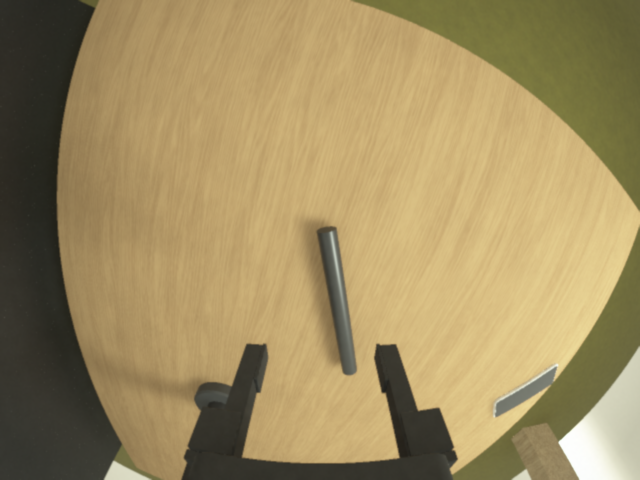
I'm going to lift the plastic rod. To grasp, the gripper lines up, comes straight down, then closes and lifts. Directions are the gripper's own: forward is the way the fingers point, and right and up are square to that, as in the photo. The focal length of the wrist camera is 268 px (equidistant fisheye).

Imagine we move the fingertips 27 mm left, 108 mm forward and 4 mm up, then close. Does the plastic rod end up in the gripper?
No.

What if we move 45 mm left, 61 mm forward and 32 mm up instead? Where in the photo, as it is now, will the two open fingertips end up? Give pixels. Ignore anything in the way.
(224, 266) and (308, 268)

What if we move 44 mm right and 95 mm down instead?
(331, 426) and (408, 420)

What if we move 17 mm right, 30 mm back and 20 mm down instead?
(291, 405) and (403, 402)

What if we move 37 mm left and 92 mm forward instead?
(246, 283) and (319, 284)
